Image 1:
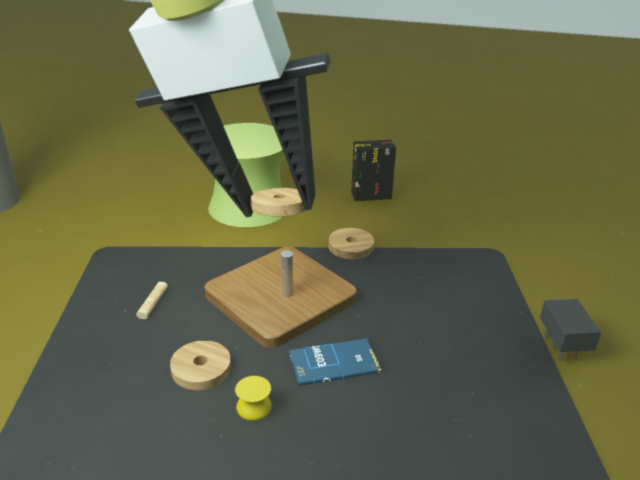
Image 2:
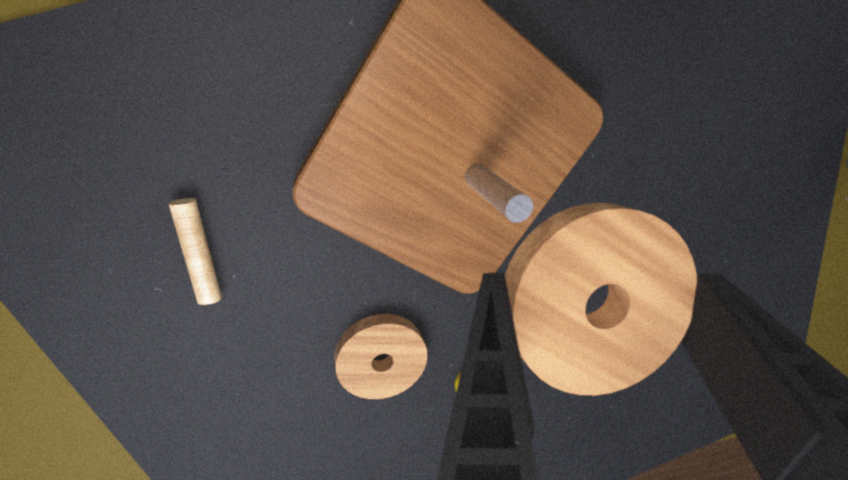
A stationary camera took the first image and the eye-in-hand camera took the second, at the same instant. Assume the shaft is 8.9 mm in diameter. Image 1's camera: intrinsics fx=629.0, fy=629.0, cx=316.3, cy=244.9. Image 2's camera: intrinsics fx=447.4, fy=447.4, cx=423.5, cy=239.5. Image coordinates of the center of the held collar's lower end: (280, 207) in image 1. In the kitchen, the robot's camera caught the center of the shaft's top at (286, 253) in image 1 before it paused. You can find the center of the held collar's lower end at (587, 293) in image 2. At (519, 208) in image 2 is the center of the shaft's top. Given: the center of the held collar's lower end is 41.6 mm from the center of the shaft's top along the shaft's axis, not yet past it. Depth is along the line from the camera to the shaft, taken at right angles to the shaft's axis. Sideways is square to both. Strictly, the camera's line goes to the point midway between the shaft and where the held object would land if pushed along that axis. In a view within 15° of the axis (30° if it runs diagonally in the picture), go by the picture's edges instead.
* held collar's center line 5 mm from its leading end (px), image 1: (280, 200)

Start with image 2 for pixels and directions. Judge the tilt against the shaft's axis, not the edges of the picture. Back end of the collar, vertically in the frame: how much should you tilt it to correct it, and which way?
5.0°, down

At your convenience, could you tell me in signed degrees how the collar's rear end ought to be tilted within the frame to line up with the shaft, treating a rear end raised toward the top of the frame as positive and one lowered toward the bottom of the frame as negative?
-5.0°
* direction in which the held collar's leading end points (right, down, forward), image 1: [0.02, 0.93, 0.37]
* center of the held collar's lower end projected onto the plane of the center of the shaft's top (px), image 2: (509, 223)
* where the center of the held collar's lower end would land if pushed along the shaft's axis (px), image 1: (281, 256)
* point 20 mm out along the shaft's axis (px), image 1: (286, 230)

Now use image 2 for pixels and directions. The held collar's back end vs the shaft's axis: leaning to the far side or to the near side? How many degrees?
10.1 degrees to the near side

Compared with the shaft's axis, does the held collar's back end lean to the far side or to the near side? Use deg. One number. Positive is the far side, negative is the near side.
-10.1
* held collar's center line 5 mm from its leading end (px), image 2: (600, 301)

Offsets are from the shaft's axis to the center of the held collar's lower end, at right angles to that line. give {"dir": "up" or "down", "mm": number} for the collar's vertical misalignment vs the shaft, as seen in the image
{"dir": "down", "mm": 5.2}
